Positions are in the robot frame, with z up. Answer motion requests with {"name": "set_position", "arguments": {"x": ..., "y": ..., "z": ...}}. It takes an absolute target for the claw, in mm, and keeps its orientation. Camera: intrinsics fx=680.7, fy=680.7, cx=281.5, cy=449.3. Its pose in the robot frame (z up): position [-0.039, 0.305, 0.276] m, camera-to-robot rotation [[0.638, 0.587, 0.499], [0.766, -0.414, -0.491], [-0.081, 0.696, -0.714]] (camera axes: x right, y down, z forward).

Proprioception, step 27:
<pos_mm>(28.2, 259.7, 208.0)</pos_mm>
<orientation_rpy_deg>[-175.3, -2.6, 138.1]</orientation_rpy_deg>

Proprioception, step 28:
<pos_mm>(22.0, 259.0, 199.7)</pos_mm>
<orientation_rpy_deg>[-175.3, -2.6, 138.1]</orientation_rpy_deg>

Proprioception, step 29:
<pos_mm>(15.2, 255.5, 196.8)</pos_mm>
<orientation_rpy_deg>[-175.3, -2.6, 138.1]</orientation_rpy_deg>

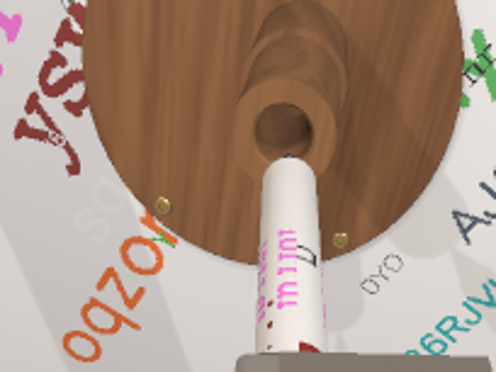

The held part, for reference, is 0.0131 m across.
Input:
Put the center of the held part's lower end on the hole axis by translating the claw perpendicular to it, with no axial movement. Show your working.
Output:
Now at (15.2, 255.5, 196.8)
Move by (-2.0, -1.5, 0.0)
x: 15.2 - 2.0 = 13.2
y: 255.5 - 1.5 = 254.0
z: 196.8 + 0.0 = 196.8
Final answer: {"name": "set_position", "arguments": {"x": 13.2, "y": 254.0, "z": 196.8}}
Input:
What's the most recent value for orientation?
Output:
[-175.3, -2.6, 138.1]
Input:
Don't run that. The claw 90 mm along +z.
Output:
{"name": "set_position", "arguments": {"x": 15.2, "y": 255.5, "z": 286.8}}
